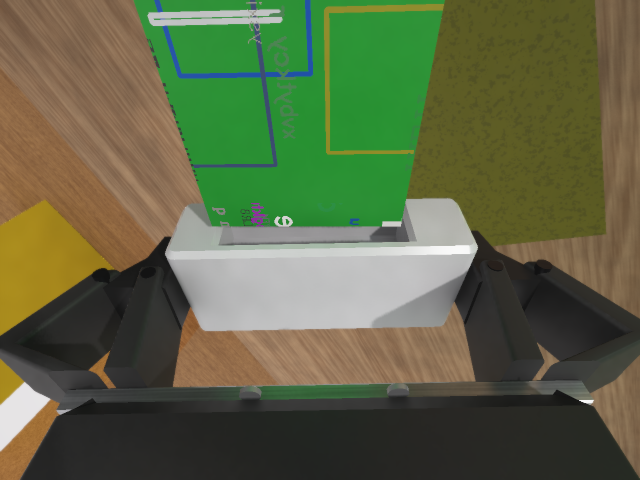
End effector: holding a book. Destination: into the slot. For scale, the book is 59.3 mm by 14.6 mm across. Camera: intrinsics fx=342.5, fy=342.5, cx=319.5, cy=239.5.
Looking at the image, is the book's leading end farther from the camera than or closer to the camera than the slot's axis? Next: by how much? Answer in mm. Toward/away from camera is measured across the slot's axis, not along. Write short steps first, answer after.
Tip at (306, 211), slot at (313, 222)
Gap along the axis ≈ 2.9 mm
Pushed straight in, it lands at (307, 218)
Its miss has a component of 5.1 px farther from the camera
Scale that way ≈ 1.99 px/mm
Offset = 5.1 / 1.99 = 2.6 mm
Answer: 2.6 mm farther

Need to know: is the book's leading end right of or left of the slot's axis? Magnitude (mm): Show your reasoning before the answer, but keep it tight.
Tip at (306, 211), slot at (313, 222)
Gap along the axis ≈ 2.9 mm
Pushed straight in, it lands at (307, 218)
Its miss has a component of 6.4 px left
Scale that way ≈ 3.01 px/mm
Offset = 6.4 / 3.01 = 2.1 mm
Answer: 2.1 mm left

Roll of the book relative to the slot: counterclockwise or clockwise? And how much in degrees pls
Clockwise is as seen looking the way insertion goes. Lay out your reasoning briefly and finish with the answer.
Across its tip, its midline runs from (217, 211) to (397, 211)
Matched to the slot, that would run from (216, 214) to (397, 208)
So it's rolled about 2° clockwise
Answer: 2° clockwise

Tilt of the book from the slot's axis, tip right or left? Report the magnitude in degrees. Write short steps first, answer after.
Tip at (306, 211)
50 mm back along its center line: (294, 42)
If it were straight, that would be at (297, 41)
The difference has a component of 2.6 px left
At about 4.44 px/mm, that's 2.6 / 4.44 = 0.6 mm
Its tail end leans asin(0.6 / 50) = 1° that way, so its tip points right
Answer: 1° right

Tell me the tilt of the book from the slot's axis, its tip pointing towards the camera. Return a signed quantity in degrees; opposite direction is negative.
-1

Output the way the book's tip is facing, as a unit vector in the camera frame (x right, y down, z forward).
[0.03, 0.70, 0.72]

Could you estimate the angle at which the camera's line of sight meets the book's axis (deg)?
49

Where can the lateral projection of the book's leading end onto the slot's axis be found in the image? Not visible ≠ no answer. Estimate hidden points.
(313, 216)
